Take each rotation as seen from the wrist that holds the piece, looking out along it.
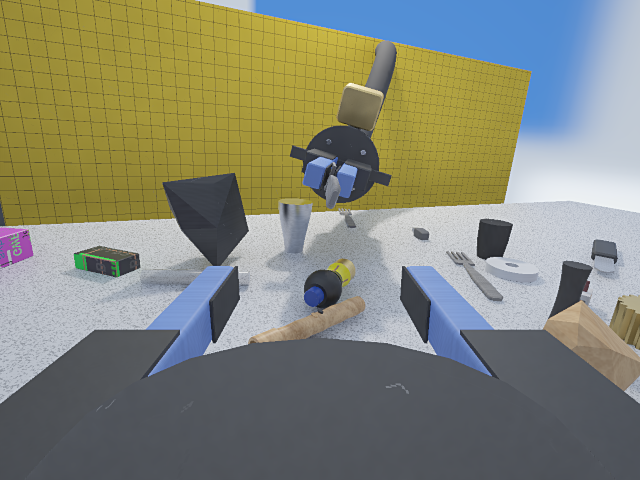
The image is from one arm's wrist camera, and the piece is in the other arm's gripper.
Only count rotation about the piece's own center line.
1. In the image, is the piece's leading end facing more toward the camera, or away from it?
toward
